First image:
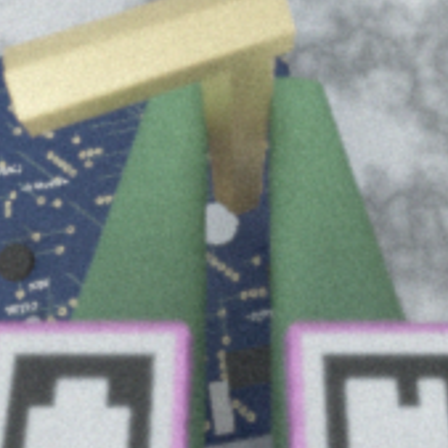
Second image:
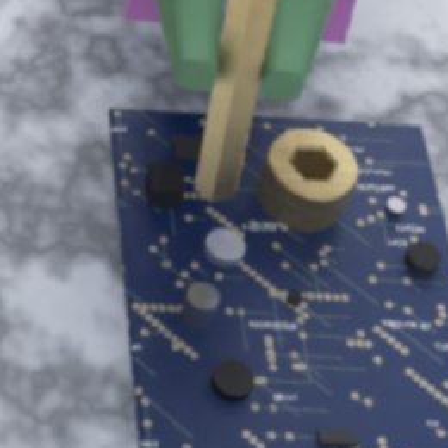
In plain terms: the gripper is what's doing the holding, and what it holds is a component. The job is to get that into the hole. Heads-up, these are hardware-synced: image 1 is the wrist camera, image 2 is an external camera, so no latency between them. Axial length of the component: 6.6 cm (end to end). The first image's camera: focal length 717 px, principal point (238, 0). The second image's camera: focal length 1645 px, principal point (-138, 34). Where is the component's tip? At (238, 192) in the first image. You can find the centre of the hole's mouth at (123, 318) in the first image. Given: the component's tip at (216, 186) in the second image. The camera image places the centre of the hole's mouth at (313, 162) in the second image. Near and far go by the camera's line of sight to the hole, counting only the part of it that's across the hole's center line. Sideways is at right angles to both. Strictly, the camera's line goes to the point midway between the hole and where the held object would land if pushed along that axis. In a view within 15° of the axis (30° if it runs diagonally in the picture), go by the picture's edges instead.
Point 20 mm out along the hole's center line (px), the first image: (92, 304)
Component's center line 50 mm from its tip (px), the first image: (238, 72)
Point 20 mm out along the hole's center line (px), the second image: (340, 101)
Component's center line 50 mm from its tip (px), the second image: (250, 12)
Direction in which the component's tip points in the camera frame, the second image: [0.04, 0.67, 0.74]
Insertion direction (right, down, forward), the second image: [-0.05, 0.66, 0.75]
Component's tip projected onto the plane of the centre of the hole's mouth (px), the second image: (205, 217)
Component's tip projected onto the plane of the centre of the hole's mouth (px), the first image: (243, 206)
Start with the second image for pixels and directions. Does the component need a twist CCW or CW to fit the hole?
It needs a 10° twist CW.
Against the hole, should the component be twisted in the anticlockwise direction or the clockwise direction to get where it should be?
clockwise
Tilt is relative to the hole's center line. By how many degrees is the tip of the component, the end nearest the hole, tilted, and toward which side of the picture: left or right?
5° to the right
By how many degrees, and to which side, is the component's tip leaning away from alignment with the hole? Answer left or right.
5 degrees, right
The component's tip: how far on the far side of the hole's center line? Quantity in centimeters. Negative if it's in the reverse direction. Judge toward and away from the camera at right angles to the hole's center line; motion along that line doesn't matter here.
-2.36
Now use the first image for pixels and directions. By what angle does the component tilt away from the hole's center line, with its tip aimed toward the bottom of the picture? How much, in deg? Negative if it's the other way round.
+1
